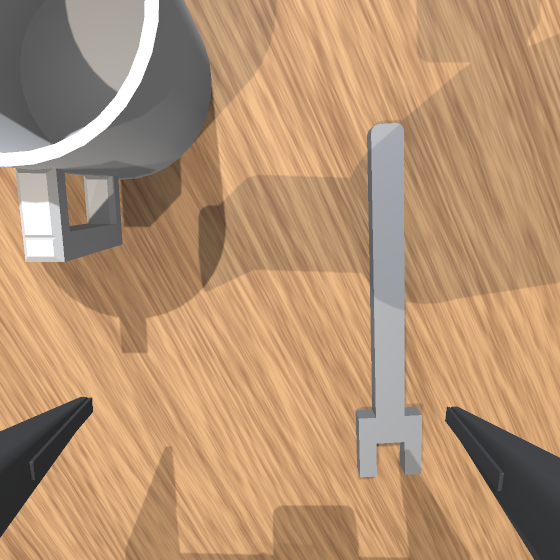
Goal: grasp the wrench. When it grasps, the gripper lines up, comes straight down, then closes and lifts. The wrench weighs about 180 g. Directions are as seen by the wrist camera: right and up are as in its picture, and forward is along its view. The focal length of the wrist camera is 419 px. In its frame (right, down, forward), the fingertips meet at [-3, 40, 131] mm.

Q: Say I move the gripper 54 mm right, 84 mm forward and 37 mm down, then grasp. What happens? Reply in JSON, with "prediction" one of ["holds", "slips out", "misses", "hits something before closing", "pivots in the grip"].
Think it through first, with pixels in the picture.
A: Open fingertips: [271, 428] and [484, 433]
Their height above the table: 3 mm
Way in: clear.
The fingers overlap it by 6 mm from their tips.
Width at the pads: 31 mm
Once gripped, the pads press on it head-on.
Weight: about 180 g
Center of mass: [387, 327], 57 mm horizontally from the middle of where it's gripped
The pads can hold that.
Answer: {"prediction": "holds"}

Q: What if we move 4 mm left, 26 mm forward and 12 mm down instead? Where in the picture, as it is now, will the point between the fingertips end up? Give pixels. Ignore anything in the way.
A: [261, 419]

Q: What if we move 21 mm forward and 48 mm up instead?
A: [271, 257]

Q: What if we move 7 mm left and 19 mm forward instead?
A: [251, 392]
